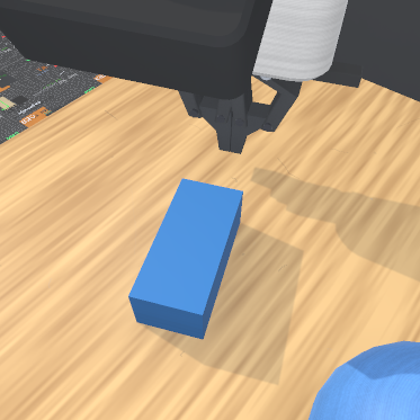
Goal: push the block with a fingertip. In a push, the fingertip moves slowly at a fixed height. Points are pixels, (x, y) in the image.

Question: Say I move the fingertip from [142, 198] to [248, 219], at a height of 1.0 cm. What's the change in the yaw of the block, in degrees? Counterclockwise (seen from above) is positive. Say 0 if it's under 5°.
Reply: -52
